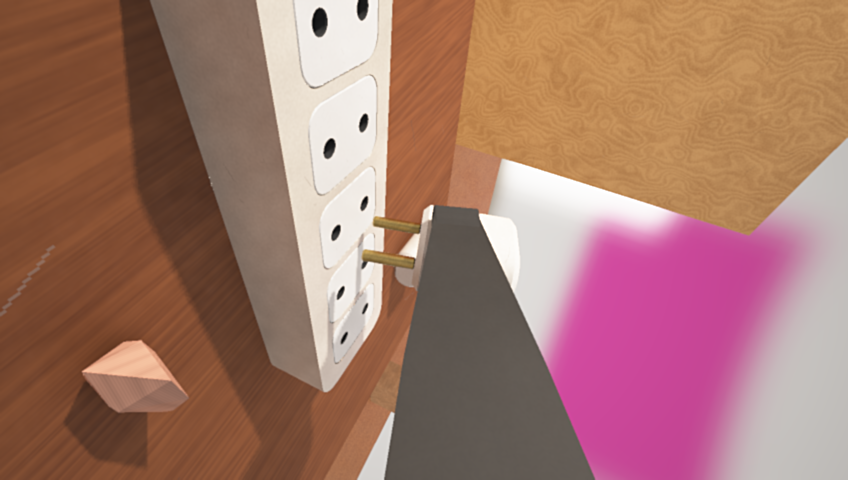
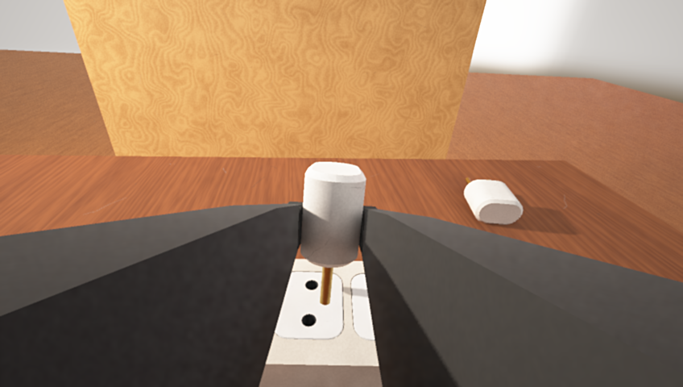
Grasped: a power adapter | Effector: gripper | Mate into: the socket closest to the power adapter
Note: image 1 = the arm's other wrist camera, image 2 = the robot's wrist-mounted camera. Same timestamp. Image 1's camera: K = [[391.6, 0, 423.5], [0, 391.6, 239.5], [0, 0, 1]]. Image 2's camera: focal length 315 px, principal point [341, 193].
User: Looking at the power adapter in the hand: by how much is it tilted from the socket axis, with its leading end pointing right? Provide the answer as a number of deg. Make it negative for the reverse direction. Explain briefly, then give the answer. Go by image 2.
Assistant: Leading end at [325, 290]
50 mm back along its center line: [335, 176]
If it were straight, that would be at [331, 191]
The difference has a component of 5.2 px right
At about 2.69 px/mm, that's 5.2 / 2.69 = 1.9 mm
Its rear end leans asin(1.9 / 50) = 2° that way, so its leading end points left
Final answer: -2
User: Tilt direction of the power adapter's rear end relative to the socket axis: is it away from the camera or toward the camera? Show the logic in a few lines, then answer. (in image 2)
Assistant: If it were straight, the power adapter would be seen about 41° from end-on
It's seen about 60° from end-on
Its rear end leans 60 - 41 = 19° away from the camera, so its leading end points toward the camera
Final answer: away
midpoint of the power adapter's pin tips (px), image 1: [368, 237]
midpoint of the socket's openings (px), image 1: [350, 217]
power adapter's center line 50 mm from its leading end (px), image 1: [501, 259]
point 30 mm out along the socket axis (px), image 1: [426, 246]
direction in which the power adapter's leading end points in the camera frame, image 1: [-0.99, -0.17, -0.01]
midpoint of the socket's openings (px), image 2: [310, 301]
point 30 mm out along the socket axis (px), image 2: [311, 250]
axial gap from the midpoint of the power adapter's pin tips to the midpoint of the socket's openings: 7.1 mm
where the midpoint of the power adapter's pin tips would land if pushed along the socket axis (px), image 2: [324, 301]
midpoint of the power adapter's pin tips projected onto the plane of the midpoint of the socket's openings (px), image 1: [351, 230]
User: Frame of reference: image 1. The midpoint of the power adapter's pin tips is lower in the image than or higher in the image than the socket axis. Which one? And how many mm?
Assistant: lower, 4.3 mm
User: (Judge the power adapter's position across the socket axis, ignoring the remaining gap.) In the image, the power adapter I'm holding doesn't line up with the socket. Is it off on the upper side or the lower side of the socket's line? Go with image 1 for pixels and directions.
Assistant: lower
